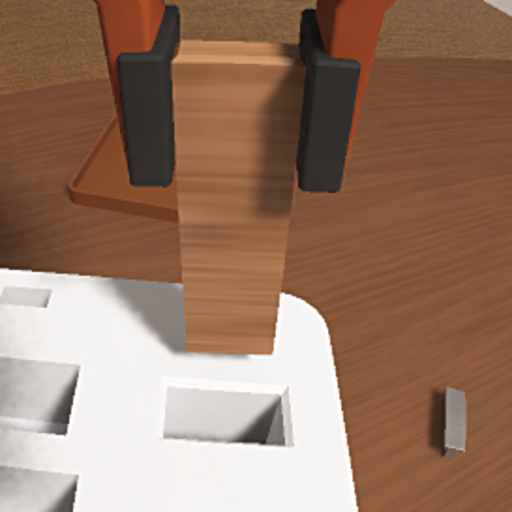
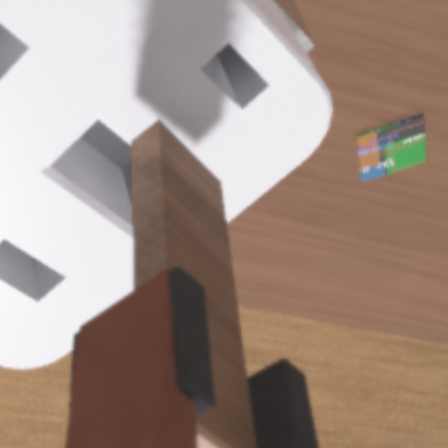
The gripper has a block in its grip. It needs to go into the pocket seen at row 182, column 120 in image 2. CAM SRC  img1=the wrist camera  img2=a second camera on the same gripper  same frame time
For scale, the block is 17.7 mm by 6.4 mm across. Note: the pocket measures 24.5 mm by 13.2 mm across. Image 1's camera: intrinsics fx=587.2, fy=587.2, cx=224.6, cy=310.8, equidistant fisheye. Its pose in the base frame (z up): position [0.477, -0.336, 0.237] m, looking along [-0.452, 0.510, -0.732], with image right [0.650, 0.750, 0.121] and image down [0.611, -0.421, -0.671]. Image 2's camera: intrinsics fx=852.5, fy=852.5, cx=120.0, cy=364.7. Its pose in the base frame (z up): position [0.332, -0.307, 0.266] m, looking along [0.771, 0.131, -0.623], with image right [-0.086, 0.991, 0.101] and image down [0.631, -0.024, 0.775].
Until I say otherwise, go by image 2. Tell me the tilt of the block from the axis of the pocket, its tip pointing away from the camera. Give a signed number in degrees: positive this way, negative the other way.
2

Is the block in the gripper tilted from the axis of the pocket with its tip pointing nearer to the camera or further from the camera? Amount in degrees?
2° further

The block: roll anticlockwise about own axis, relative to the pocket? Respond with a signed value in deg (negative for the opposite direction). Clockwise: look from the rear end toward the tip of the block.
-2

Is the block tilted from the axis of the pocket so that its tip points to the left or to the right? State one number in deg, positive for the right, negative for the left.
8

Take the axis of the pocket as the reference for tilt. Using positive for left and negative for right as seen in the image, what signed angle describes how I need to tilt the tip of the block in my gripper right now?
8°

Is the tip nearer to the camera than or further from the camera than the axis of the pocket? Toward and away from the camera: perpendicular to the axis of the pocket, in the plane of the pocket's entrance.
Nearer

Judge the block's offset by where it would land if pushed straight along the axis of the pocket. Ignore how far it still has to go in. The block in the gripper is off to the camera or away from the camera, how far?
To the camera, 6.0 mm.

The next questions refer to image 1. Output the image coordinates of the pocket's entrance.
x=225, y=411

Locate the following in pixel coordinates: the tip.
x=230, y=344

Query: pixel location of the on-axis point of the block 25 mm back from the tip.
x=232, y=259

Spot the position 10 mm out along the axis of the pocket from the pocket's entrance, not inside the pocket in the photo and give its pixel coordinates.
x=231, y=380

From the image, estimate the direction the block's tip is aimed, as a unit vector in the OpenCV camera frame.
[-0.01, 0.65, 0.76]

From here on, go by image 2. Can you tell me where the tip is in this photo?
x=177, y=158

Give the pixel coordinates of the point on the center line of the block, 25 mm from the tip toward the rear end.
x=183, y=249

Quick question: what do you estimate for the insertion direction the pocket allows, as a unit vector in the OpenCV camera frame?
[-0.15, -0.74, 0.66]

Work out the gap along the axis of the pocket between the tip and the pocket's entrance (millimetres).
6.4

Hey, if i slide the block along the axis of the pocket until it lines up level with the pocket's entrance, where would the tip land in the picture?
x=170, y=138

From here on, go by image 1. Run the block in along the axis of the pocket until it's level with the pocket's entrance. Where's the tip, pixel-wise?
x=226, y=364

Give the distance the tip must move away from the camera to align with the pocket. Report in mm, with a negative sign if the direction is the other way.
-12.7

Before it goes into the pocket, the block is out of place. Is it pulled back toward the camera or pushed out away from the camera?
Pushed out
